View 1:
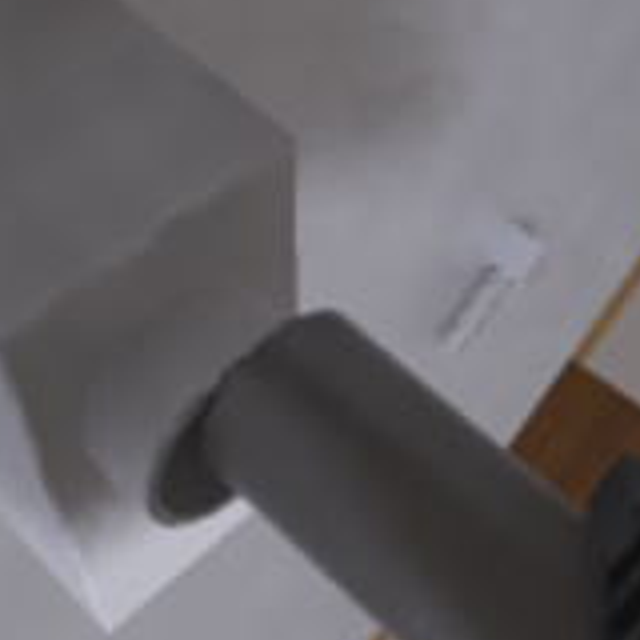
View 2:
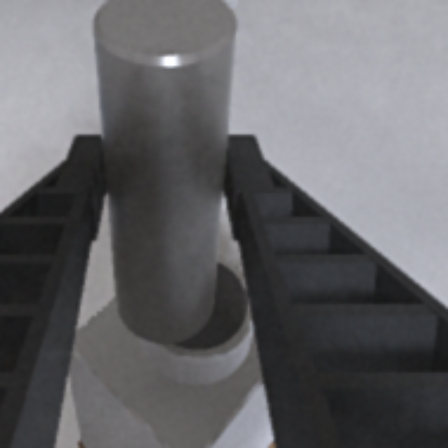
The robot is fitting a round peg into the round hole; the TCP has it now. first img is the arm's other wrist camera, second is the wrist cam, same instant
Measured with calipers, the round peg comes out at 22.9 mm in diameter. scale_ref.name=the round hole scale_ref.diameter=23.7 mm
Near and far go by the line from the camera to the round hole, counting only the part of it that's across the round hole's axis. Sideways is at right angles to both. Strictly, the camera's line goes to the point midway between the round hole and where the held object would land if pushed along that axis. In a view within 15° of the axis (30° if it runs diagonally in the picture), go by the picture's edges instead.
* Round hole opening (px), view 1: (238, 437)
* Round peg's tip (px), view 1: (273, 386)
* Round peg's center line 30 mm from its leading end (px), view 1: (468, 560)
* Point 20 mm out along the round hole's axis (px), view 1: (361, 551)
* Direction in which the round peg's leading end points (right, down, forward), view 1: [-0.75, -0.61, 0.25]
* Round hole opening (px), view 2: (196, 300)
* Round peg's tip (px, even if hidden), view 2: (165, 298)
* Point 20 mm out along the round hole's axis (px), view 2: (199, 247)
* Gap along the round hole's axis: 0.2 mm
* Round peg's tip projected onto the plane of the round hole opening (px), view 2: (165, 298)
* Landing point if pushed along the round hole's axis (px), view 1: (272, 385)
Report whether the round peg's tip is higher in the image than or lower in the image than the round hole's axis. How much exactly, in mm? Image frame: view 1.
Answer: Higher, 6.9 mm
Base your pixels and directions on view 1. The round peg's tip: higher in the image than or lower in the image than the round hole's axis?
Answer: Higher
